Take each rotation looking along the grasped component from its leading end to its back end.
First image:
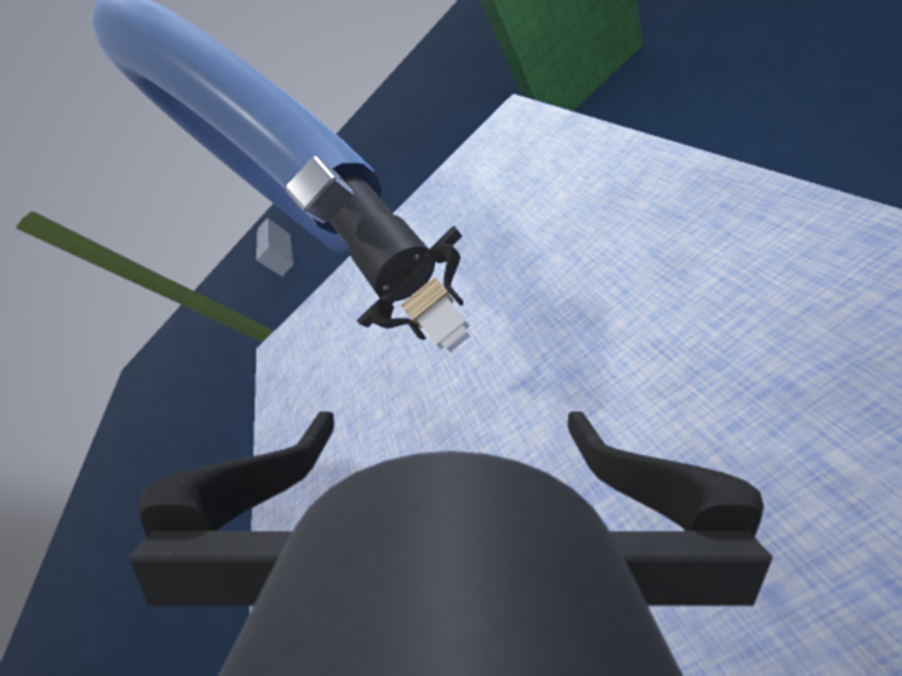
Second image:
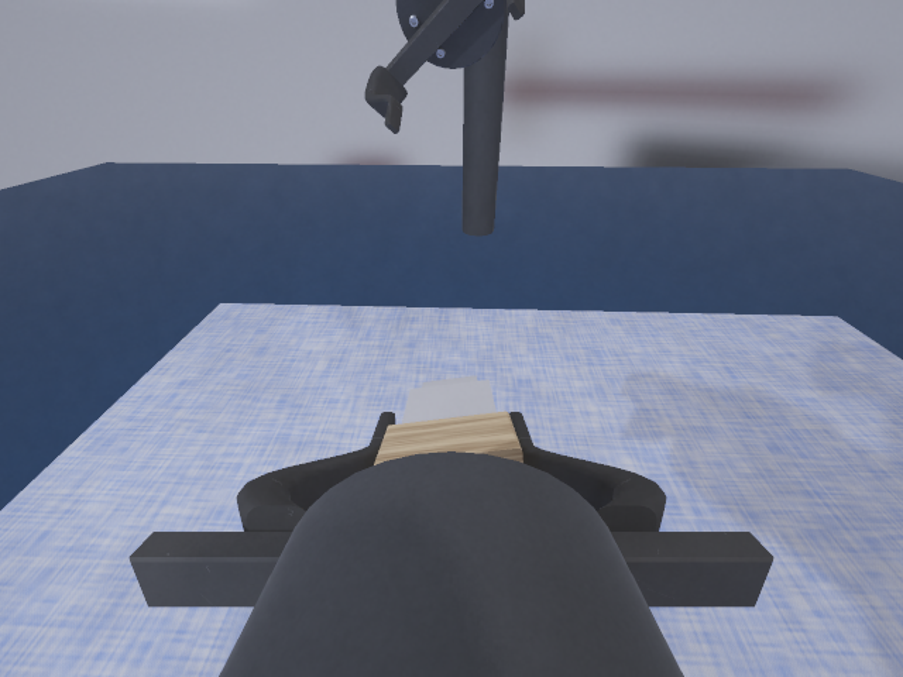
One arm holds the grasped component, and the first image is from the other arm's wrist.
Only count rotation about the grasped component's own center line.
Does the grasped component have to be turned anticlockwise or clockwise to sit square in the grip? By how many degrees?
anticlockwise, 8°
